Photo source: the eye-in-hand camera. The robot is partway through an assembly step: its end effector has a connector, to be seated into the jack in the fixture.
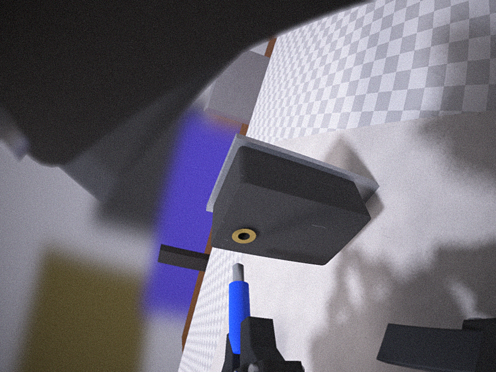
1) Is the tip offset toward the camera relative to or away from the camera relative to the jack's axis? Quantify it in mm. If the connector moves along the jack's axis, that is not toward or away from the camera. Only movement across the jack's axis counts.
away, 7.9 mm
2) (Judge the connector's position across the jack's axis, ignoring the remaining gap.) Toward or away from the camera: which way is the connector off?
Away from the camera
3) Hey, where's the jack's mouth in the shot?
(243, 236)
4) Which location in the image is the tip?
(238, 265)
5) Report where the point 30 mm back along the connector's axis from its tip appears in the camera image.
(239, 324)
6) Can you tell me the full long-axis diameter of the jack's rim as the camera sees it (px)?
12 px
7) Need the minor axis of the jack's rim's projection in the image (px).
7 px
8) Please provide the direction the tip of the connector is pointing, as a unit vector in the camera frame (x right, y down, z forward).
[-0.04, -0.67, 0.74]
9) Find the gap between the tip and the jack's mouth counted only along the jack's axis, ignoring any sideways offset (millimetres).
11.4 mm
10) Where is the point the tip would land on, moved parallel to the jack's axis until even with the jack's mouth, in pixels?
(237, 245)
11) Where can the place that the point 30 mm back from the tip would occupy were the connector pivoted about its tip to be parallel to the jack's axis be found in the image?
(240, 324)
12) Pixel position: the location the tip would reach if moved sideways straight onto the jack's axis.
(244, 255)
